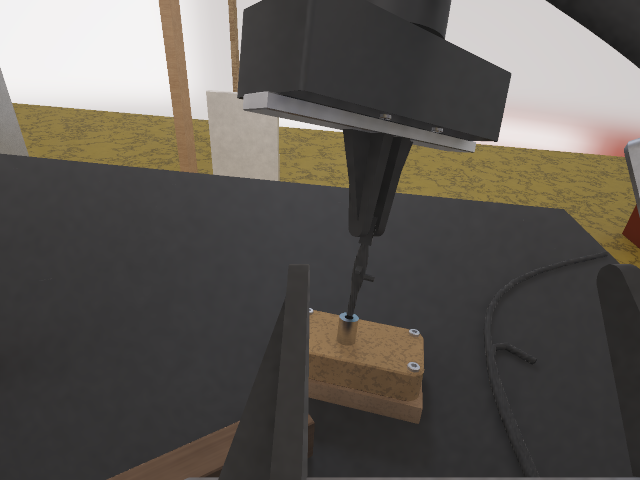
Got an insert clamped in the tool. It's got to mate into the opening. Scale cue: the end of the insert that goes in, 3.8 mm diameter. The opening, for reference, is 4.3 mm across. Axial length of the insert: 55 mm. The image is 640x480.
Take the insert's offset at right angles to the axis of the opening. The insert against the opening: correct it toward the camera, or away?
toward the camera

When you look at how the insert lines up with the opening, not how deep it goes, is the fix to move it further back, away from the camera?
No

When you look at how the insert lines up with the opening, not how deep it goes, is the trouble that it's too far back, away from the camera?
Yes

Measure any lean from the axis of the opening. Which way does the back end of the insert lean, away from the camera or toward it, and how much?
Toward the camera, 3 degrees.

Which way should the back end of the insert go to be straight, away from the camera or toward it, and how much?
Away from the camera, 3 degrees.

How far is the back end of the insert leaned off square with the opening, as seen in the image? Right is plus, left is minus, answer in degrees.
4°
